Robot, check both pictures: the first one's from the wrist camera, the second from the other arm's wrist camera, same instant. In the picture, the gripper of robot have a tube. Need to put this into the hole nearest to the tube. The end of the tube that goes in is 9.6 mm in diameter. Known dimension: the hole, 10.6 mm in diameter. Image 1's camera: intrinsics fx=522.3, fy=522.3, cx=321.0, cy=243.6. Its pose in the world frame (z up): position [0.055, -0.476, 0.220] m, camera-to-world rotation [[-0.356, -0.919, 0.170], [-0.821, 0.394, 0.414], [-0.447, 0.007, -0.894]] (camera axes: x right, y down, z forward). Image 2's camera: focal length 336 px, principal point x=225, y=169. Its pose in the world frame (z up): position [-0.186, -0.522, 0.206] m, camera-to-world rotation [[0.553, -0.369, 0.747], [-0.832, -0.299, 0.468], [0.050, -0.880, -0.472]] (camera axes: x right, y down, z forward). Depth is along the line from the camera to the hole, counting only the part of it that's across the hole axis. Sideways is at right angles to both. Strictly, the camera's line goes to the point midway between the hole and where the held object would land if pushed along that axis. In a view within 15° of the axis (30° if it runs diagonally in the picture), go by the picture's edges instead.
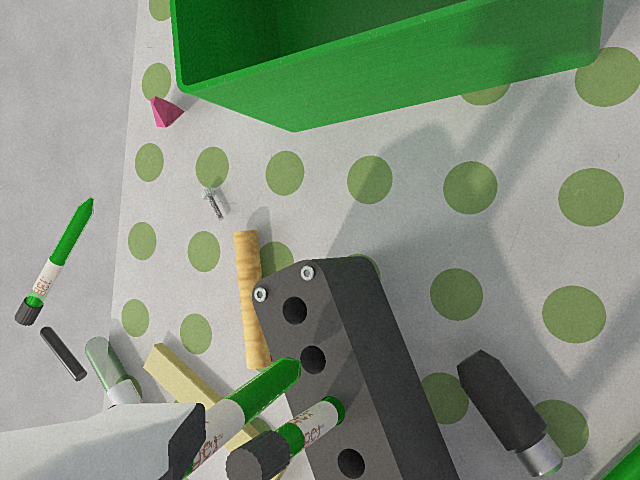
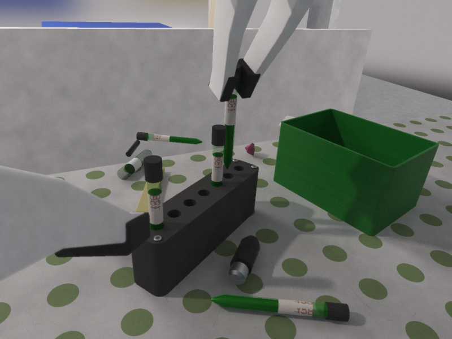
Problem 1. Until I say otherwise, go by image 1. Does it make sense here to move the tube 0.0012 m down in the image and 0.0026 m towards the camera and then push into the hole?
No. Swing the tube's tail end 7 deg up in the image and 4 deg away from the camera, pivoting on its leading end. Then make that move, and push it straight in.
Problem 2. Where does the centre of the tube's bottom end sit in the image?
x=297, y=363
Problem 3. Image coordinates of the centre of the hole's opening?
x=312, y=359
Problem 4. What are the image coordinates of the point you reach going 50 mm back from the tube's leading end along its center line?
x=225, y=418
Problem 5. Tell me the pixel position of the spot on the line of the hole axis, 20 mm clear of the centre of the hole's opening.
x=284, y=372
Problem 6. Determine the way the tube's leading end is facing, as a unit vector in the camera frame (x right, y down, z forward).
[0.34, -0.08, 0.94]
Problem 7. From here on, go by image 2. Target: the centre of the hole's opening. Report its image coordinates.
x=228, y=175
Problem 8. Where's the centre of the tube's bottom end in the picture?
x=226, y=168
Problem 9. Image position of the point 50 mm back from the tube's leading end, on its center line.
x=229, y=121
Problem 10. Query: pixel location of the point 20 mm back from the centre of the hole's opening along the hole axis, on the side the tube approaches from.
x=229, y=156
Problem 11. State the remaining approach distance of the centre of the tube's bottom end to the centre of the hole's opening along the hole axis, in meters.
0.0063 m
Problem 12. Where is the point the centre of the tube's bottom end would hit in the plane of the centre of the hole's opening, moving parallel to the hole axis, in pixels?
x=226, y=174
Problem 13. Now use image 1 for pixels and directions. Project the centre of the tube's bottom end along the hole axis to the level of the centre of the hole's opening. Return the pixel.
x=305, y=359
